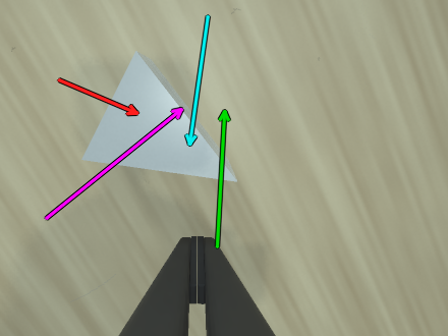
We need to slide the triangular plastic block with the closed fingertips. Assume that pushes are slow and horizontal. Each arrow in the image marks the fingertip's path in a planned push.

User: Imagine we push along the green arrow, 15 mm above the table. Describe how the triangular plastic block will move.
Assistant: It slides, and turns counterclockwise by about 50° (seen from above).
